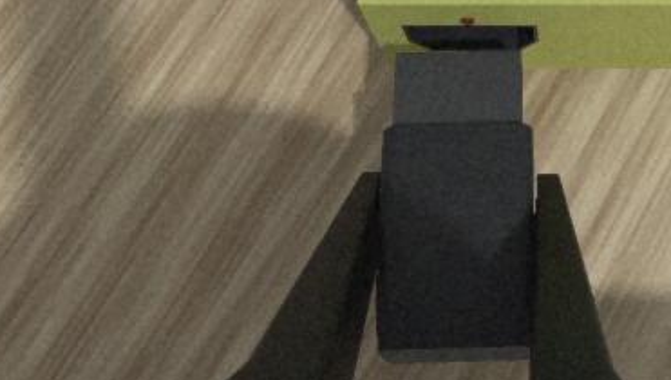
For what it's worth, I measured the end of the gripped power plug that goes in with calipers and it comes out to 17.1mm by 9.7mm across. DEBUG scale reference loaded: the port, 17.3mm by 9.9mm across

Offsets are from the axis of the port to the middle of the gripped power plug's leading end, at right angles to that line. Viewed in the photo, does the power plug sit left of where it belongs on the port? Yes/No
Yes
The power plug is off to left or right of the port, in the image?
Left
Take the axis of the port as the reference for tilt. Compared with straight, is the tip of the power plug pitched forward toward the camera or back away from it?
The tip is pitched back away from the camera.
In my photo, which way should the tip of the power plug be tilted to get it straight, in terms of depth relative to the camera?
Toward the camera
